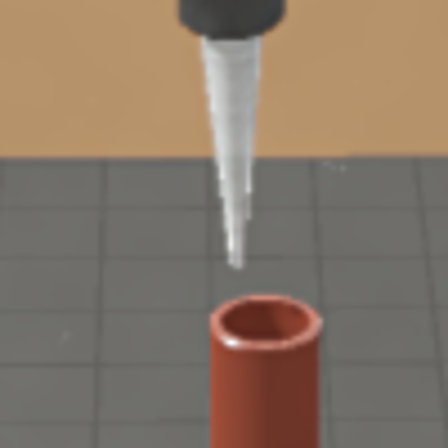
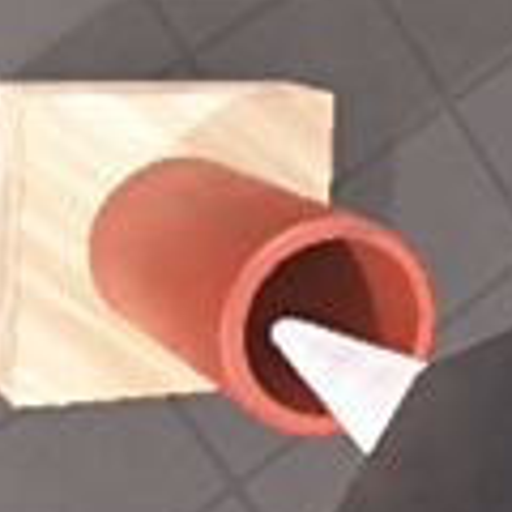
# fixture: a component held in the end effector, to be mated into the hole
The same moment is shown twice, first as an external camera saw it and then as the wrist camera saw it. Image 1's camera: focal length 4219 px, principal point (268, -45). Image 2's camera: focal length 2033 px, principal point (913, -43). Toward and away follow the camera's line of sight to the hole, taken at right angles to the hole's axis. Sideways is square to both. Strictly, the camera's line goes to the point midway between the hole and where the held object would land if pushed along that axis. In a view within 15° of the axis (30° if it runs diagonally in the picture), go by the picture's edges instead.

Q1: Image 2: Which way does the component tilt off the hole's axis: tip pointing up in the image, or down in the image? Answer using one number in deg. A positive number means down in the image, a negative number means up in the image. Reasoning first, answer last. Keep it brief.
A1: Tip at (286, 331)
10 mm back along its center line: (335, 365)
If it were straight, that would be at (337, 361)
The difference has a component of 4.5 px down in the image
At about 17.07 px/mm, that's 4.5 / 17.07 = 0.3 mm
Its back end leans asin(0.3 / 10) = 2° that way, so its tip points up in the image
Final answer: -2
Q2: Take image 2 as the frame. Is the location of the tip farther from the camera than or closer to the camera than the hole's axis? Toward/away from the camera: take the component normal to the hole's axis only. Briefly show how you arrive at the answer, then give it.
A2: Image 2: tip at (286, 331), hole at (333, 327)
Image 1: tip at (237, 264), hole at (265, 320)
Let g be the gap along the axis, d the offset away from image 2's camera, and s the offset downward in image 2
s ≈ 1.7 mm
In image 2 it looks -2.4 mm out along the axis: 0.37 g + 0.93 d - 0.01 s = -2.4
In image 1 it looks 7.7 mm out along the axis: 0.88 g - 0.43 d - 0.2 s = 7.7
Solving: g = 6.6 mm, d = -5.2 mm
Final answer: closer
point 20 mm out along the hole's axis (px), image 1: (265, 190)
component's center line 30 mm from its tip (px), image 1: (232, 67)
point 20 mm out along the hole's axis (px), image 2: (440, 385)
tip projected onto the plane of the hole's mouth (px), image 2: (256, 314)
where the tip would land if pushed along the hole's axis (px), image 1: (237, 306)
